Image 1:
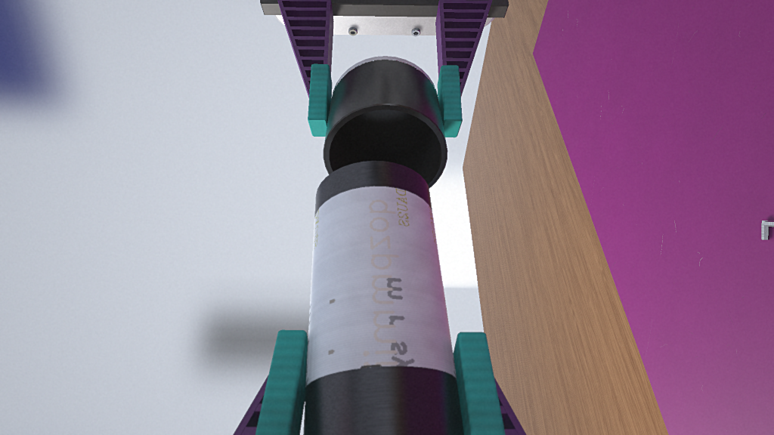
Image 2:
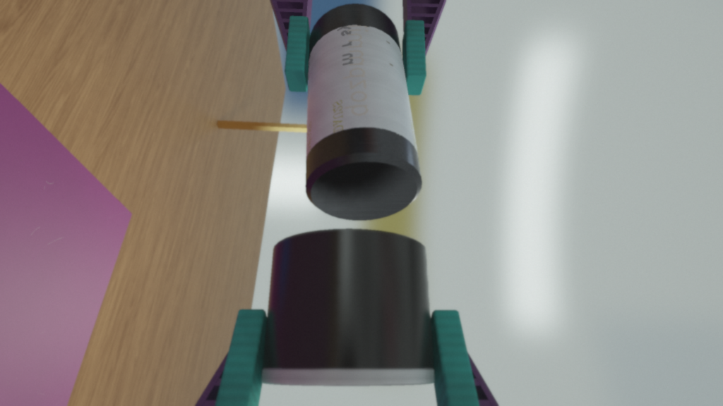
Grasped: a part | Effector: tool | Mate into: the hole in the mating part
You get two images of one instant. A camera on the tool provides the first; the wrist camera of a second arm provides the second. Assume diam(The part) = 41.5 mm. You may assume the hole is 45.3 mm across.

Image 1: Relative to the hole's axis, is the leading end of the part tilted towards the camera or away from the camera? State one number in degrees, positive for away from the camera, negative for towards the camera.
-10

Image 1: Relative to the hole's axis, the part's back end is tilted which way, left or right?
right

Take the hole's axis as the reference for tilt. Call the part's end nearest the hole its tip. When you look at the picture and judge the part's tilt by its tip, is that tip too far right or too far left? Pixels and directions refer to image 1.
The tip is too far left.

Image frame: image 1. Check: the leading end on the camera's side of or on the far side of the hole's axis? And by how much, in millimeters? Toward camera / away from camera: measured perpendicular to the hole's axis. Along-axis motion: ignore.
0 mm
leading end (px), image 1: (373, 195)
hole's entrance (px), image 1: (385, 159)
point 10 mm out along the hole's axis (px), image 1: (385, 175)
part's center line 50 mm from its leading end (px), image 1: (378, 326)
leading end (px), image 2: (364, 194)
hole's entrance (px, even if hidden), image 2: (350, 252)
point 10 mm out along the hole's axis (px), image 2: (350, 223)
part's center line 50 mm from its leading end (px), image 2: (357, 95)
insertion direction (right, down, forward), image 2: [0.00, 0.92, -0.38]
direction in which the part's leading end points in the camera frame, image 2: [0.05, 0.85, -0.53]
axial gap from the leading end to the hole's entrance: 21 mm
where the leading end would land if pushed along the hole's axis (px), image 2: (364, 252)
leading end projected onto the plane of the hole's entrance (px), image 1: (373, 159)

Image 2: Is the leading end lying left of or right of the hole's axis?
right
